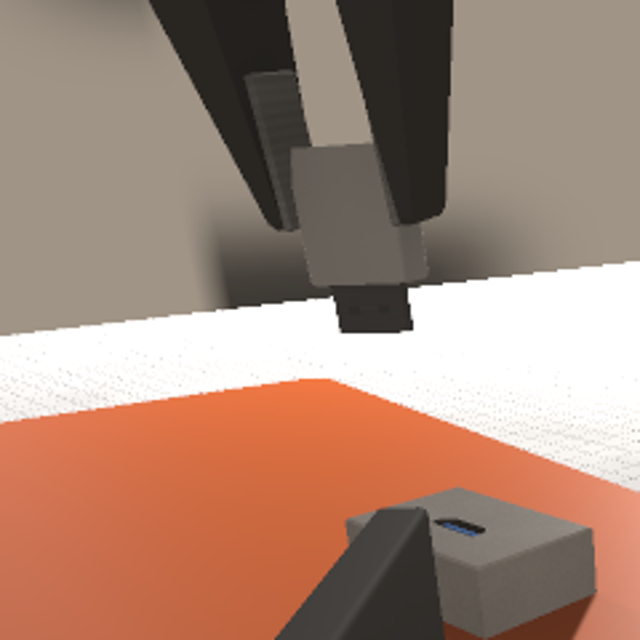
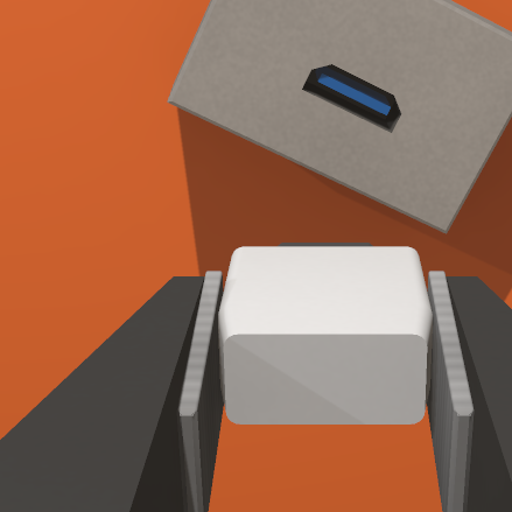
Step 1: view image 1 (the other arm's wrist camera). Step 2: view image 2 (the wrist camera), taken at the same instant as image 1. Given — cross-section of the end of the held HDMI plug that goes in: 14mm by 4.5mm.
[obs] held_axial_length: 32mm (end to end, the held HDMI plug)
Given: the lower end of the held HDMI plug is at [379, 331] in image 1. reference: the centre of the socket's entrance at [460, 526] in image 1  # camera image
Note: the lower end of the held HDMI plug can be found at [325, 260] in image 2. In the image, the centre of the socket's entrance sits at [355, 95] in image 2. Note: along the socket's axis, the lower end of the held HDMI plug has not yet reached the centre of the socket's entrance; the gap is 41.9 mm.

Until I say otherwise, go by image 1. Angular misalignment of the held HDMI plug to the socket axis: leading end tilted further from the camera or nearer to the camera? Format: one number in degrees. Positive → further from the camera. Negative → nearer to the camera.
-2
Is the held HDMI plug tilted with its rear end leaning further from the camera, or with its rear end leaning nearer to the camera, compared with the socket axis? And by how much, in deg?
Further, 2°
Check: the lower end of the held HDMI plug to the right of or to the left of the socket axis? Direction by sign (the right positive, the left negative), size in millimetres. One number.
-10.8
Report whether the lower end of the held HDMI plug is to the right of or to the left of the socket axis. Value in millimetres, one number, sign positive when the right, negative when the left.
-10.8
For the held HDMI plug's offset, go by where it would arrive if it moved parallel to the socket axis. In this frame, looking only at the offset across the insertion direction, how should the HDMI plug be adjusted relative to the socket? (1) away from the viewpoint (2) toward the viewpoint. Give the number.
1
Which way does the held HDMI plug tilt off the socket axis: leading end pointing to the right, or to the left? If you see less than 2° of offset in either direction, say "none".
Right
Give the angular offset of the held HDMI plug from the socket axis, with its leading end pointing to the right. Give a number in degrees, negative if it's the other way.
+2
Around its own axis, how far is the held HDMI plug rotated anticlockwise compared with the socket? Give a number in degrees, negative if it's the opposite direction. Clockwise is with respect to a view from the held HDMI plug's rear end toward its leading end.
+26
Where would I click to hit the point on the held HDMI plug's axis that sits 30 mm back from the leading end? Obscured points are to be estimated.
[349, 159]
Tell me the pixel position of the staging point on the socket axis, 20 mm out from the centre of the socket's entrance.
[450, 433]
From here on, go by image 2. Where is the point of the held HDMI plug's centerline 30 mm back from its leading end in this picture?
[325, 369]
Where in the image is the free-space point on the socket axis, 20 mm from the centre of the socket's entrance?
[367, 126]
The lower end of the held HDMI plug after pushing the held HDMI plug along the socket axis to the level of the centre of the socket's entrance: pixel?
[310, 166]
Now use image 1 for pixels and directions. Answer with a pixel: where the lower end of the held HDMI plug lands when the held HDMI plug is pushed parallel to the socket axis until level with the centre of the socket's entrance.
[407, 540]
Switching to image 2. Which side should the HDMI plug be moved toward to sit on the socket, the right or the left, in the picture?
right
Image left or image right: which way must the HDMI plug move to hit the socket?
Image right
